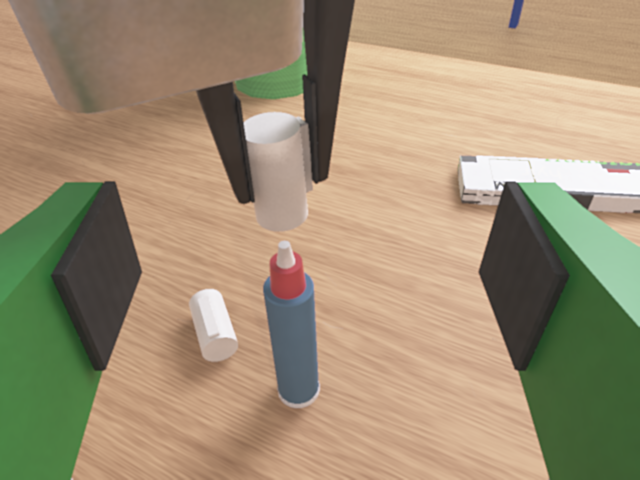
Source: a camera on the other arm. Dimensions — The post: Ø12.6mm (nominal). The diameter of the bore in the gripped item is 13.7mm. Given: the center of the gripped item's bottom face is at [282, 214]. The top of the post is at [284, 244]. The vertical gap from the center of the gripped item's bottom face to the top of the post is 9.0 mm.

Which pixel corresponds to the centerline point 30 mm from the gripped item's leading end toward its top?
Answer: [270, 133]

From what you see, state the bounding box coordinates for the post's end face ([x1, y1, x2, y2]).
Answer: [278, 240, 289, 248]

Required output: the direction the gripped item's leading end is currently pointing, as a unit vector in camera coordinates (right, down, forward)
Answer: [0.07, 0.73, 0.68]

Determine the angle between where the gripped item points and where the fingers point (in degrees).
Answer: 2 degrees

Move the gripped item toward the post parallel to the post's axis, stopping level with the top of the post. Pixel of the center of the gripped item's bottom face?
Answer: [284, 235]

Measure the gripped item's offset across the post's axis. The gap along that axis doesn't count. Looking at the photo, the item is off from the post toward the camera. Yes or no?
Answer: No

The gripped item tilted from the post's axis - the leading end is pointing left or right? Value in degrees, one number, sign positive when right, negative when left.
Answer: 2
